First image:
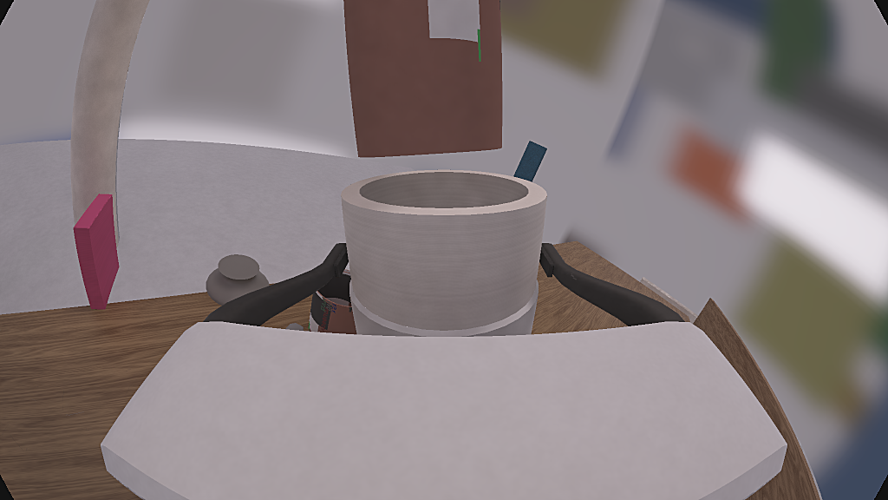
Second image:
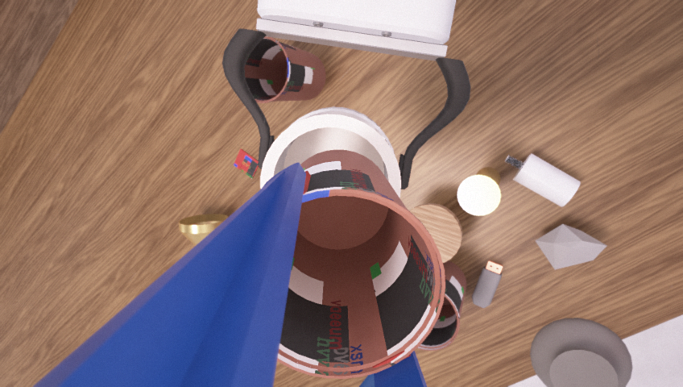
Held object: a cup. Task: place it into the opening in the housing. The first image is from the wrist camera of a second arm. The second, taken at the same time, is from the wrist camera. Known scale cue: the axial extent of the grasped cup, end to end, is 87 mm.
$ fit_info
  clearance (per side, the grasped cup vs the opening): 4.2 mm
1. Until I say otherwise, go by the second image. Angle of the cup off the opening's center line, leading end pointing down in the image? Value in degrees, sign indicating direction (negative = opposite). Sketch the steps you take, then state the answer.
Leading end at (338, 201)
50 mm back along its center line: (338, 241)
If it were straight, that would be at (332, 236)
The difference has a component of 5.2 px down in the image
At about 2.51 px/mm, that's 5.2 / 2.51 = 2.1 mm
Its rear end leans asin(2.1 / 50) = 2° that way, so its leading end points up in the image
Answer: -2

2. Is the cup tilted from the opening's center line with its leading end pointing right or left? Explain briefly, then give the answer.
Leading end at (338, 201)
50 mm back along its center line: (338, 241)
If it were straight, that would be at (332, 236)
The difference has a component of 6.0 px right
At about 2.65 px/mm, that's 6.0 / 2.65 = 2.3 mm
Its rear end leans asin(2.3 / 50) = 3° that way, so its leading end points left
Answer: left

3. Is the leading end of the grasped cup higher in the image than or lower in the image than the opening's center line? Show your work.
Leading end at (338, 201), opening at (330, 185)
Gap along the axis ≈ 12.6 mm
Pushed straight in, it lands at (339, 195)
Its miss has a component of 9.6 px down in the image
Scale that way ≈ 1.87 px/mm
Offset = 9.6 / 1.87 = 5.1 mm
Answer: lower

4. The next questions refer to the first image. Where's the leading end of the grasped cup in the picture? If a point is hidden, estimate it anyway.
(429, 149)

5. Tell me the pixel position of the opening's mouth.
(443, 185)

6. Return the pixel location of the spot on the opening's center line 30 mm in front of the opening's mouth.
(443, 101)

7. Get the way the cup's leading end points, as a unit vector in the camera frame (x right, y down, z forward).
[0.05, 0.93, 0.37]

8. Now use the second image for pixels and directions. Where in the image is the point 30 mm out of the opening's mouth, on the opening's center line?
(326, 200)

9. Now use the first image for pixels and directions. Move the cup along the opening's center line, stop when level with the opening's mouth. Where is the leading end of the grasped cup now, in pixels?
(430, 182)
